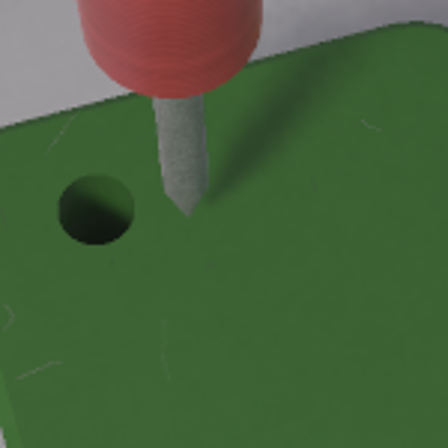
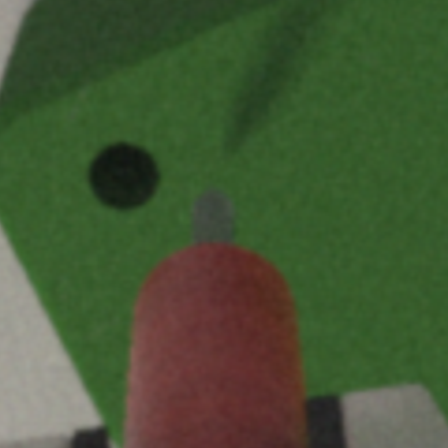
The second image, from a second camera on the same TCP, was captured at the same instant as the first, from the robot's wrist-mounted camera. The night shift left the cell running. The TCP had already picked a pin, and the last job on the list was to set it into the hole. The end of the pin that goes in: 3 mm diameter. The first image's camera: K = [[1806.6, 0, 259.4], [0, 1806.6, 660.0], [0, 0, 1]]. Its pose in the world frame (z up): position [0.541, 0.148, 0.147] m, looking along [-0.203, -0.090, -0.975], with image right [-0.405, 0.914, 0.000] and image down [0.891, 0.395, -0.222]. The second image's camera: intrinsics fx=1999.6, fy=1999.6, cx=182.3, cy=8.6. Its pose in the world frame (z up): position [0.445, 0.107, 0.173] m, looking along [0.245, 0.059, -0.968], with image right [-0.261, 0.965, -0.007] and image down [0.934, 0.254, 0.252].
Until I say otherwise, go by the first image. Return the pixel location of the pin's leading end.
(188, 213)
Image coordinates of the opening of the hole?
(96, 209)
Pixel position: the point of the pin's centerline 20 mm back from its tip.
(174, 48)
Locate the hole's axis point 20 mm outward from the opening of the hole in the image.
(65, 47)
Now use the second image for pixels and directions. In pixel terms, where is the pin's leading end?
(212, 189)
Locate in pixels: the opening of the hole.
(123, 176)
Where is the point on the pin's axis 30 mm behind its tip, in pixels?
(216, 365)
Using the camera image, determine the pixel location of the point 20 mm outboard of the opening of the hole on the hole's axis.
(112, 281)
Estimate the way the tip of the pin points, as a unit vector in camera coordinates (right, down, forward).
[0.01, -0.25, 0.97]
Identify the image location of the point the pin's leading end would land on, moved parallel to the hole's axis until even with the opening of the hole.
(212, 180)
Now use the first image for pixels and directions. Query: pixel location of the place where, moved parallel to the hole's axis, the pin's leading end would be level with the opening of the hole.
(189, 227)
